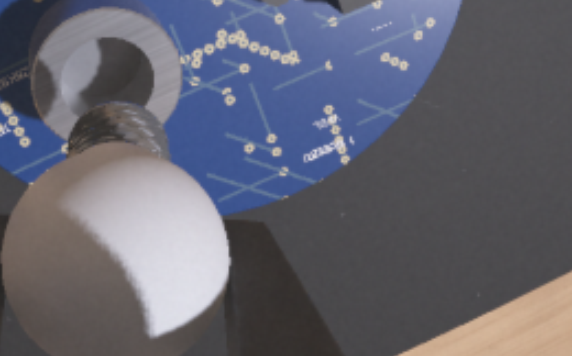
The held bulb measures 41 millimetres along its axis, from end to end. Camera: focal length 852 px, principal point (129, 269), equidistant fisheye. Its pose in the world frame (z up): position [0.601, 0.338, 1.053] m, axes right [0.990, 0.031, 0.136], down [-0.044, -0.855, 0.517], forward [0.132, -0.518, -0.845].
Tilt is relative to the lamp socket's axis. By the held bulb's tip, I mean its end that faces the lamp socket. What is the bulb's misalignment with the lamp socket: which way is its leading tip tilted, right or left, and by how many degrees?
Right, 8 degrees
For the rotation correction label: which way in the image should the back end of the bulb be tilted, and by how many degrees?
Right, 8°
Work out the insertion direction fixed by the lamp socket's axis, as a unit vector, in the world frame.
[0.00, 0.00, -1.00]
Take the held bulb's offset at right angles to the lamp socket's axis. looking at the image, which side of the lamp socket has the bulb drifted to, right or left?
left
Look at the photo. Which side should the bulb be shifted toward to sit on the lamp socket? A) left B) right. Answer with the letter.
B
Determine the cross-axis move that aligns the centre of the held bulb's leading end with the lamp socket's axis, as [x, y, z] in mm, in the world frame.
[1.3, 1.0, 0.0]
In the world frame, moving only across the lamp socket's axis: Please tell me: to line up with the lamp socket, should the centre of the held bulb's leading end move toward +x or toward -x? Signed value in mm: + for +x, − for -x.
1.3
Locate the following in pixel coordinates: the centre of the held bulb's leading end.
(118, 145)
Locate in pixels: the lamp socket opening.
(107, 82)
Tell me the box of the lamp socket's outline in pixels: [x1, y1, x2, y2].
[60, 37, 154, 125]
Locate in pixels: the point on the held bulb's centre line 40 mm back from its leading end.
(113, 321)
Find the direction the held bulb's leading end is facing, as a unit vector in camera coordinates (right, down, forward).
[0.00, -0.55, 0.84]
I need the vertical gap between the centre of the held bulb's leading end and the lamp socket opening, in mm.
24.1 mm
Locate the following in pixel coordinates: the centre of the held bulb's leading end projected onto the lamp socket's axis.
(127, 138)
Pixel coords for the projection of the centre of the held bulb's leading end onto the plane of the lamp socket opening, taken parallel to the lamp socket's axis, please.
(99, 87)
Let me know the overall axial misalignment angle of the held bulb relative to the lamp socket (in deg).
8 degrees
